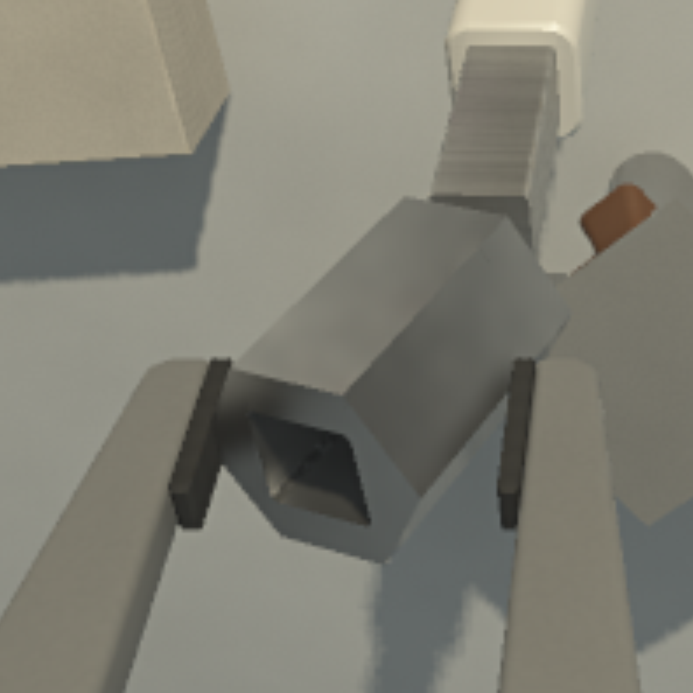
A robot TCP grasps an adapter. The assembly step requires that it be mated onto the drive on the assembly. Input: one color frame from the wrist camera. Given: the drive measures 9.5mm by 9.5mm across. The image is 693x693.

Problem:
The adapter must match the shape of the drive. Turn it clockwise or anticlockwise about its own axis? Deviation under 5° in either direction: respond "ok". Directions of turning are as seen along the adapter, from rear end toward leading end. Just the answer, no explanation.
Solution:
ok
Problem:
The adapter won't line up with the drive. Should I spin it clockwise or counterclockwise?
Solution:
Spin it 4.0° clockwise.
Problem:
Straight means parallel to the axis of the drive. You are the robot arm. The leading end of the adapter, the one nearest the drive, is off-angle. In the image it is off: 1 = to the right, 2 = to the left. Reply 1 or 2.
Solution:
1
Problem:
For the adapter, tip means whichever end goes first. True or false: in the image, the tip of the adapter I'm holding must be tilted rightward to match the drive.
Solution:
False
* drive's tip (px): (482, 236)
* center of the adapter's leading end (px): (472, 289)
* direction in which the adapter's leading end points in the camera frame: [0.40, -0.61, 0.69]
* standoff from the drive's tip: 8 mm
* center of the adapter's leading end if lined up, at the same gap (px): (471, 289)
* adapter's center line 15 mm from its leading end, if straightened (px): (450, 396)
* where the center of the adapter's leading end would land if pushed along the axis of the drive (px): (483, 236)
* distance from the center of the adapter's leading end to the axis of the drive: 0 mm
